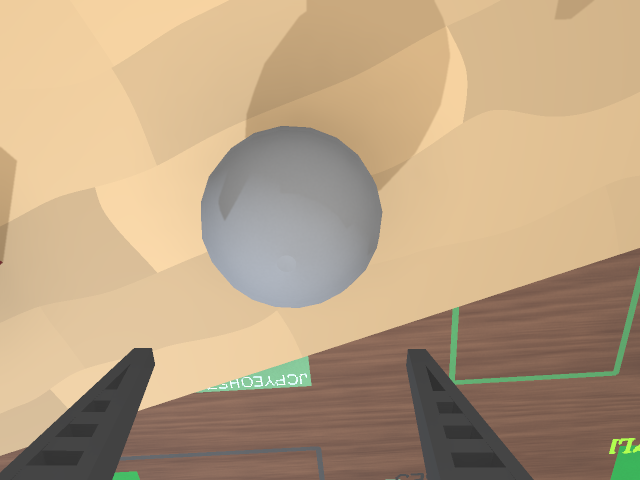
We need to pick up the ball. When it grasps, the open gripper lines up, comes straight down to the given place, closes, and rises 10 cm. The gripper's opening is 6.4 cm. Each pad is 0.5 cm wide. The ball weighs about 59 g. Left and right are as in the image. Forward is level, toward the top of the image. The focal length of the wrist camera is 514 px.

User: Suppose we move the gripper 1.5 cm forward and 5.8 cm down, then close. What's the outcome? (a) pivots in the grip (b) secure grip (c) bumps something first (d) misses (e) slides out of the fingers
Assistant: b

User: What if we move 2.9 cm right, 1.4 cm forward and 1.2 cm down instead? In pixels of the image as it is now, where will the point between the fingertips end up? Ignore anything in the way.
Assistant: (391, 284)

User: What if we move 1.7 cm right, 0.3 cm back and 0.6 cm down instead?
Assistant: (347, 349)

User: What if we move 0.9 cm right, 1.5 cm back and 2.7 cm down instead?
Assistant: (316, 336)

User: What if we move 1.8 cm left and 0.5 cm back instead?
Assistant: (211, 371)
